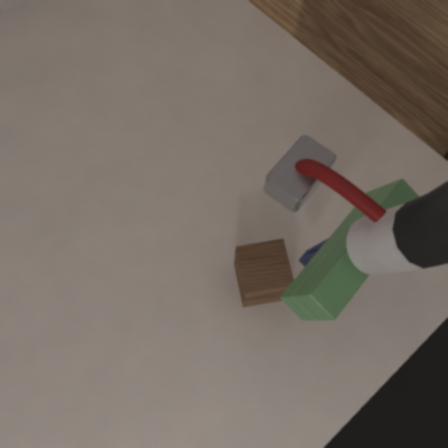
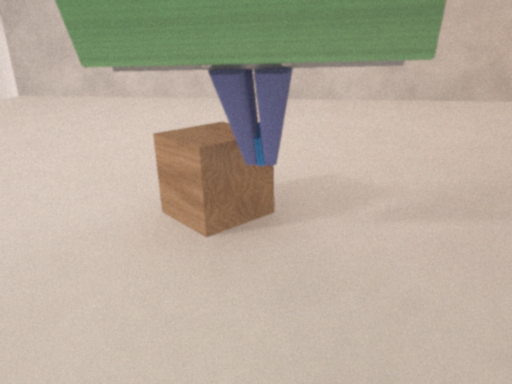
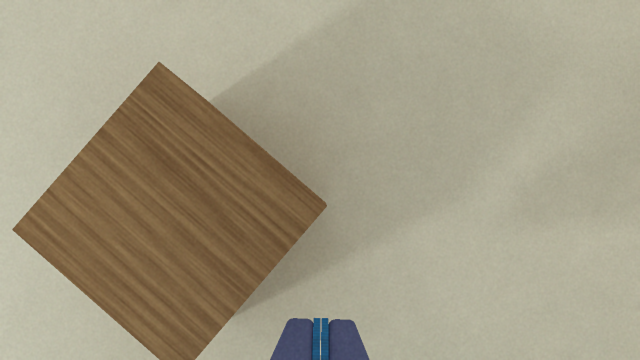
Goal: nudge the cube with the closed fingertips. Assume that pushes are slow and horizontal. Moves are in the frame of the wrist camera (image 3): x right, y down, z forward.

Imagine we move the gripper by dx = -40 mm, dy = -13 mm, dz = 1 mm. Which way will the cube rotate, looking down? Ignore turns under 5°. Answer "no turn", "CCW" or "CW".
CW

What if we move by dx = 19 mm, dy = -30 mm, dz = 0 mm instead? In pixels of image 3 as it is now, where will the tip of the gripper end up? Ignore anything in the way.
[396, 222]

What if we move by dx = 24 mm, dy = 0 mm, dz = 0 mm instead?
[417, 343]

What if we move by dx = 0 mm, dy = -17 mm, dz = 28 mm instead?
[320, 256]

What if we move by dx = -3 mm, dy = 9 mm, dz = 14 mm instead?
[309, 359]

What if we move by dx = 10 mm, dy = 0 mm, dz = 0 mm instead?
[361, 343]
